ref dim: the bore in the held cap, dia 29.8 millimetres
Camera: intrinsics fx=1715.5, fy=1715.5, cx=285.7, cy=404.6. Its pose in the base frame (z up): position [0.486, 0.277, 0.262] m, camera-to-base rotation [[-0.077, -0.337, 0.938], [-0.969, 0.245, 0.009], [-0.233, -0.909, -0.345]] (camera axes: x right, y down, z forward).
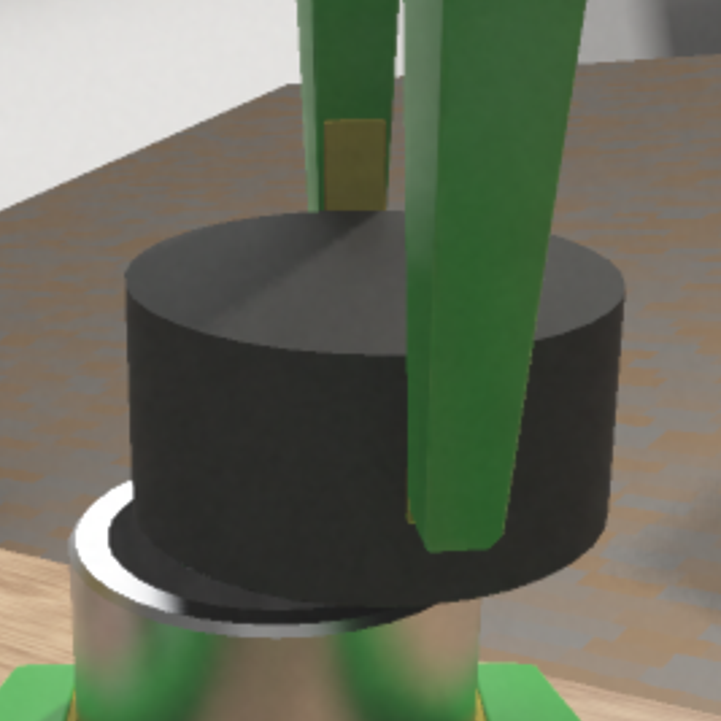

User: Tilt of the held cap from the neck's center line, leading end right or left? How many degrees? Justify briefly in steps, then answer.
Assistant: Leading end at (368, 498)
10 mm back along its center line: (371, 366)
If it were straight, that would be at (371, 366)
The difference has a component of 0.0 px left
At about 14.52 px/mm, that's 0.0 / 14.52 = 0.0 mm
Its rear end leans asin(0.0 / 10) = 0° that way
Final answer: 0°
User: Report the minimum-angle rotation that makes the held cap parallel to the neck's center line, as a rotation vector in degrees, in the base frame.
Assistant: [0, 0, 0]
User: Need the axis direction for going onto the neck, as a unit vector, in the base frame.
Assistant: [0.02, 0.23, -0.97]
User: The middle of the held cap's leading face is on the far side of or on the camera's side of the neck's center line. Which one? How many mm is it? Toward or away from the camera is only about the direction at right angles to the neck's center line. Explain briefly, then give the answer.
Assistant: Leading end at (368, 498), neck at (276, 530)
Gap along the axis ≈ 1.1 mm
Pushed straight on, it lands at (368, 513)
Its miss has a component of 18.1 px away from the camera
Scale that way ≈ 5.98 px/mm
Offset = 18.1 / 5.98 = 3.0 mm
Final answer: 3.0 mm to the far side
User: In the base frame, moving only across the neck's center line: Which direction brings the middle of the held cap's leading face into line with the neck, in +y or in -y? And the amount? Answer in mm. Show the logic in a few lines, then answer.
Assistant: Move right ≈ -6.5 mm, along [-0.10, -0.97, -0.23]
Move away from the camera ≈ -3.0 mm, along [0.99, -0.10, 0.00]
y: -6.5 × -0.97 + -3.0 × -0.1 = 6.6 mm
Final answer: 6.6 mm +y
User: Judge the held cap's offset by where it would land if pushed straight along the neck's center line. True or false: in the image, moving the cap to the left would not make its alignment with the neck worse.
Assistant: True
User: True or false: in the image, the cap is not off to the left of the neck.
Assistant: True
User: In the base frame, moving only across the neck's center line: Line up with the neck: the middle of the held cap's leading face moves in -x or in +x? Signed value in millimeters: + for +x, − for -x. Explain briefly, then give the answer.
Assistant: Move right ≈ -6.5 mm, along [-0.10, -0.97, -0.23]
Move away from the camera ≈ -3.0 mm, along [0.99, -0.10, 0.00]
x: -6.5 × -0.1 + -3.0 × 0.99 = -2.3 mm
Final answer: -2.3
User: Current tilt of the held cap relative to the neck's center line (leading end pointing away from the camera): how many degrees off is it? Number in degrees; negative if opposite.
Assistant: 0
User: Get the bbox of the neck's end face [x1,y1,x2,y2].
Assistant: [76, 454, 475, 624]
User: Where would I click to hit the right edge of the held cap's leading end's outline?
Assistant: (604, 501)
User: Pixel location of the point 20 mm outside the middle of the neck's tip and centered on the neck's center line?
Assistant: (276, 253)
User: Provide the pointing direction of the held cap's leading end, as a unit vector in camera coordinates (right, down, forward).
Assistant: [0.00, 0.93, 0.36]
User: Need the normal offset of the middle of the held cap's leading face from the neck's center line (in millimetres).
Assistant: 7.1
